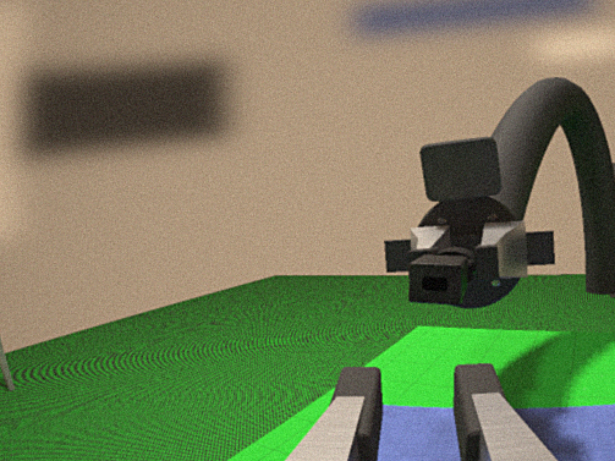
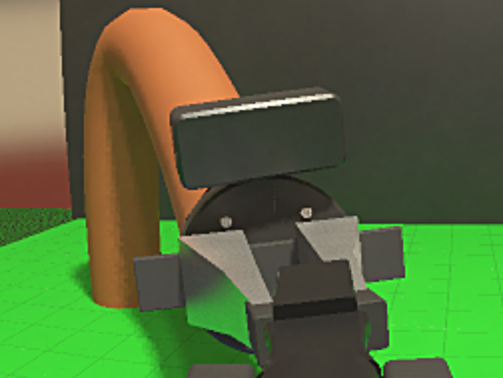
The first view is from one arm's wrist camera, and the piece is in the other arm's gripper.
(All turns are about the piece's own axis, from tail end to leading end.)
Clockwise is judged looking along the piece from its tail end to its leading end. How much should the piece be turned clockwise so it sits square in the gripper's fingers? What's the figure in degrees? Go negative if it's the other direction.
5
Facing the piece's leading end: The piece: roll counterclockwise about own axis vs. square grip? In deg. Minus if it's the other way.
-5
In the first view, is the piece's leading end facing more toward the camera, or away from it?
Toward
